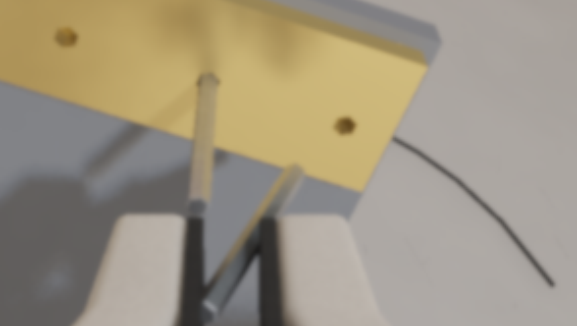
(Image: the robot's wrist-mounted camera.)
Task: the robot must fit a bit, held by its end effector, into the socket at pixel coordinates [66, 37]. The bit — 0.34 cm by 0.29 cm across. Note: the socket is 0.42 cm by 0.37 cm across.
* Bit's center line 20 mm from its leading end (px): (249, 243)
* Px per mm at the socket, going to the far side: 5.3
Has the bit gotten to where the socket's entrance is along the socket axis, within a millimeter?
No
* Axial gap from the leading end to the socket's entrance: 15.2 mm
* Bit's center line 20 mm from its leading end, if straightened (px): (302, 266)
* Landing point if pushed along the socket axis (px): (292, 115)
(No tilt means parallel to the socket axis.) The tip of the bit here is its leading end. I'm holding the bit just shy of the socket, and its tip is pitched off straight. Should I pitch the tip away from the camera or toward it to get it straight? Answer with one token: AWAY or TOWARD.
TOWARD
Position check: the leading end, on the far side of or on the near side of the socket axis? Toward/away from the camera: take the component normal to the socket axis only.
Far side
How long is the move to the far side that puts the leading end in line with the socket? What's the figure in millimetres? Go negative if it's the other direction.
-9.1
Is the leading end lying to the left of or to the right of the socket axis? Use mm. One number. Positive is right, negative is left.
39.0
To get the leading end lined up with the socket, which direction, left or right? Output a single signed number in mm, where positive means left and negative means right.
39.0
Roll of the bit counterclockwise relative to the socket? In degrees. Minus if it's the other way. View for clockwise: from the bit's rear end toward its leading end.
20
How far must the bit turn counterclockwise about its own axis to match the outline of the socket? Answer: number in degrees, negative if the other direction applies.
-20
